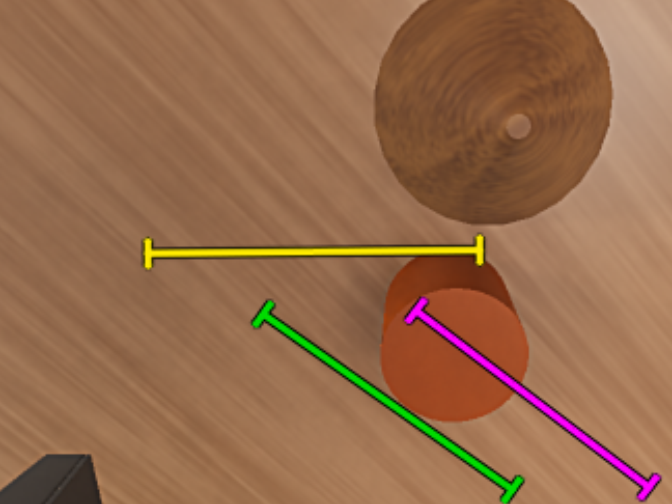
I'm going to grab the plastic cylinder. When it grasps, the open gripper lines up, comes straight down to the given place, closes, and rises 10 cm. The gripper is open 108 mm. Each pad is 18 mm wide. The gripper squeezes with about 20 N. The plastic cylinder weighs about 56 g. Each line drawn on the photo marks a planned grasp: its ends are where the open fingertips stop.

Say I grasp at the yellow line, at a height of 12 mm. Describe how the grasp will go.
A finger hits the plastic cylinder on the way in.
